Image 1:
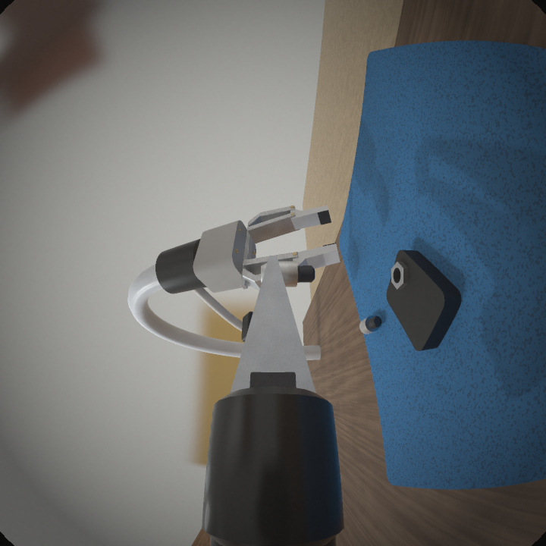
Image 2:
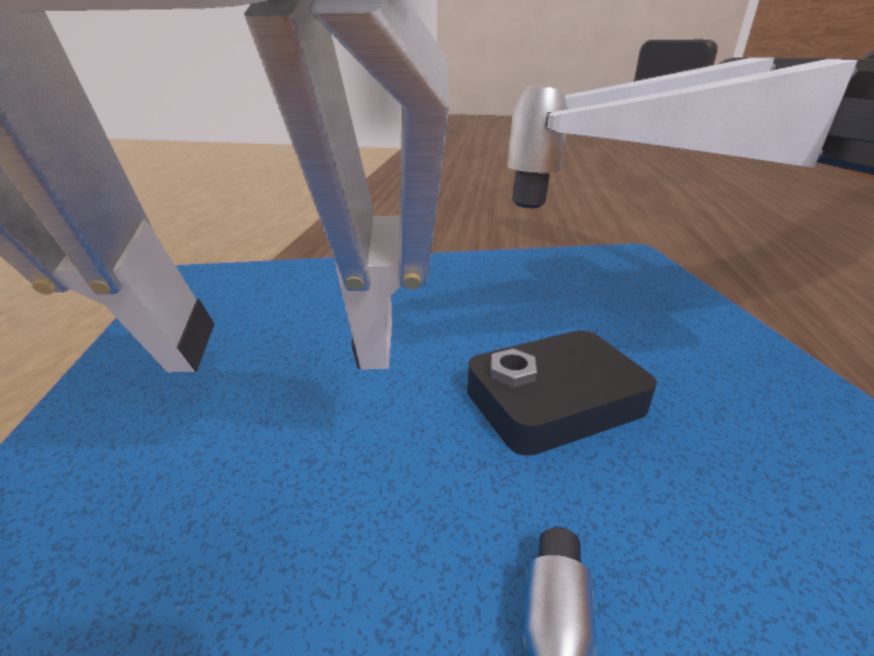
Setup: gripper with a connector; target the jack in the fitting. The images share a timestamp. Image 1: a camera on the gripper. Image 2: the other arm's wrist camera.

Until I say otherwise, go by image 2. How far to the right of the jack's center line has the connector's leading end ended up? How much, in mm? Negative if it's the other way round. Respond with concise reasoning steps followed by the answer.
Tip at (527, 205), jack at (513, 362)
Gap along the axis ≈ 72.6 mm
Pushed straight in, it lands at (511, 361)
Its miss has a component of 2.4 px to the left
Scale that way ≈ 2.19 px/mm
Offset = 2.4 / 2.19 = 1.1 mm
Answer: -1.1
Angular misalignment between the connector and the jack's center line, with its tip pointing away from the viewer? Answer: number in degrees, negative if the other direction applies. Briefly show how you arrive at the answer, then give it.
If it were straight, the connector would be seen about 74° from end-on
It's seen about 77° from end-on
Its tail end leans 77 - 74 = 3° away from the viewer, so its tip points toward the viewer
Answer: -3
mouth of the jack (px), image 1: (396, 275)
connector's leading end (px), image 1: (313, 274)
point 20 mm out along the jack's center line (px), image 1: (376, 275)
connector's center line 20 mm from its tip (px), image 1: (287, 274)
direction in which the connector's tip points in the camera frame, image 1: [1.00, -0.01, 0.06]
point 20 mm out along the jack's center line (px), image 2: (517, 325)
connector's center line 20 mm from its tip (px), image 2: (535, 150)
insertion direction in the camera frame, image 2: [-0.01, 0.86, 0.51]
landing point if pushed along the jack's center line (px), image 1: (397, 273)
